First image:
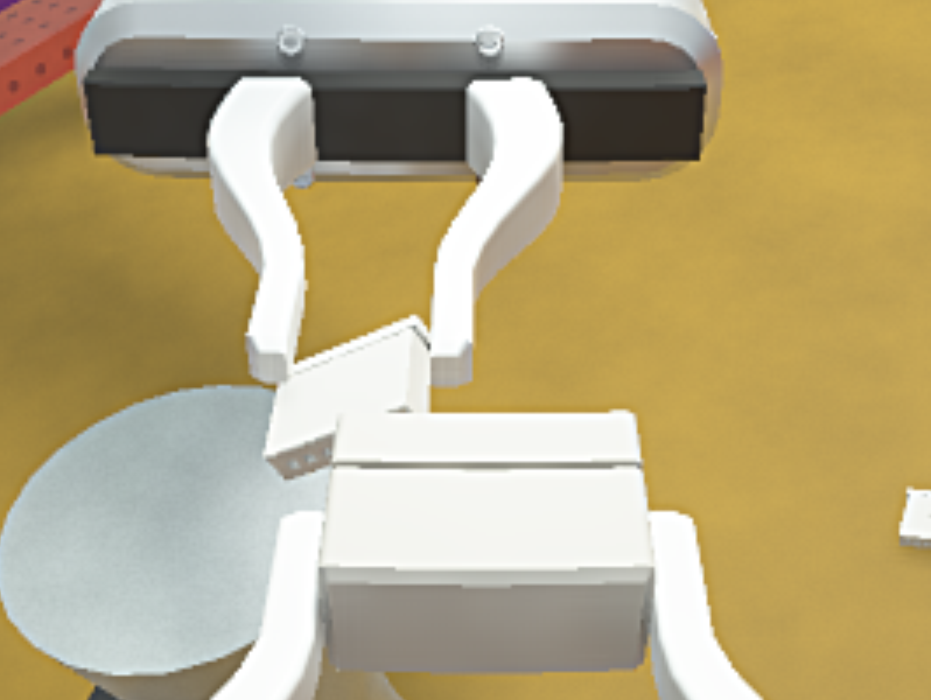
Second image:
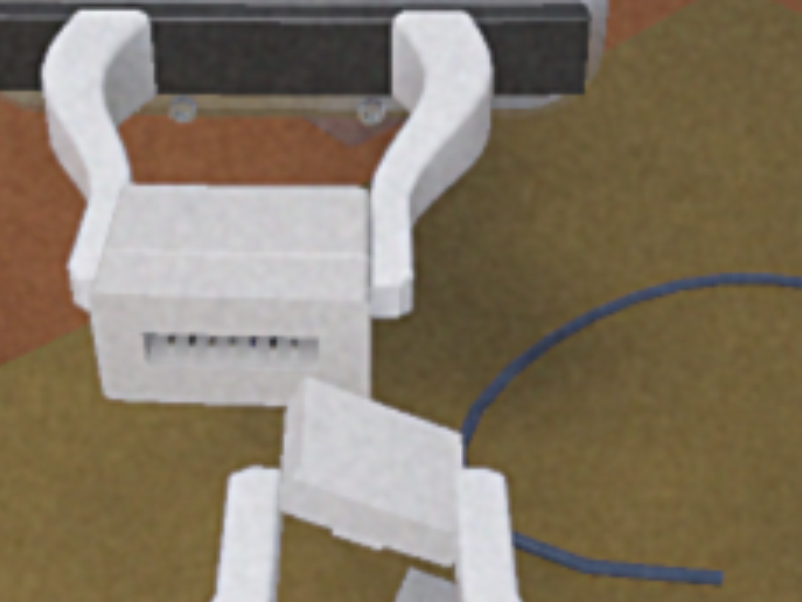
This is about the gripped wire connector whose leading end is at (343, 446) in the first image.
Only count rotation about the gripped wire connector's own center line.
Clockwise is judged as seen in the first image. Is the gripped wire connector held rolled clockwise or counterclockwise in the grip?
Counterclockwise

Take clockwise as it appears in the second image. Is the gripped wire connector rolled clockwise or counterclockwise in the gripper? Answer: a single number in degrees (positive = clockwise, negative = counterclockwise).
28.6

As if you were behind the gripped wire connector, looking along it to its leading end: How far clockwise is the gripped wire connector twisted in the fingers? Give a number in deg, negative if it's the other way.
28.6
